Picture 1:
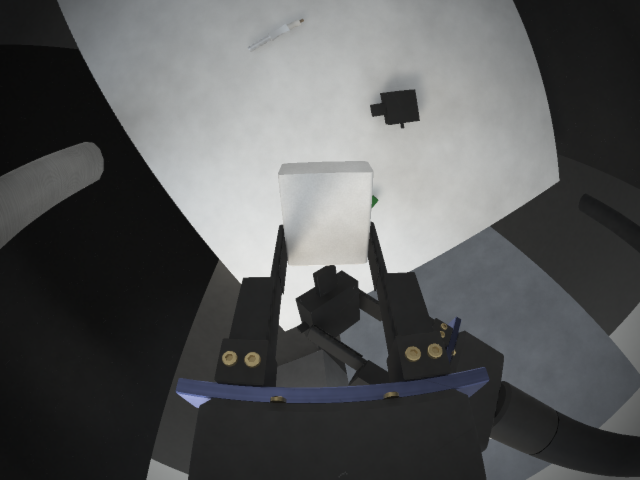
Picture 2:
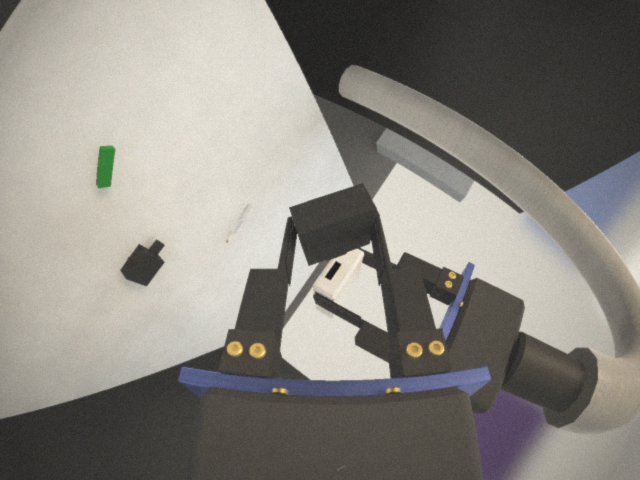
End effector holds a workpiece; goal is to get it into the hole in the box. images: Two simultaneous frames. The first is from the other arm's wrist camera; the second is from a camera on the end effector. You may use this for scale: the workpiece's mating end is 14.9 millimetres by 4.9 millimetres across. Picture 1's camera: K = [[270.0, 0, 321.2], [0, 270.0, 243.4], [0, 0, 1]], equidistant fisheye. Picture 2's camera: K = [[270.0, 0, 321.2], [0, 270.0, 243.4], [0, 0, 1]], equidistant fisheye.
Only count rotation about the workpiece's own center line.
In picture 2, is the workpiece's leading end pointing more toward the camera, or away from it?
away

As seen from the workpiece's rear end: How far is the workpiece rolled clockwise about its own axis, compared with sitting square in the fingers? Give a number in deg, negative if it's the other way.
-20

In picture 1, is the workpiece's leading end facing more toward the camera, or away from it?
toward
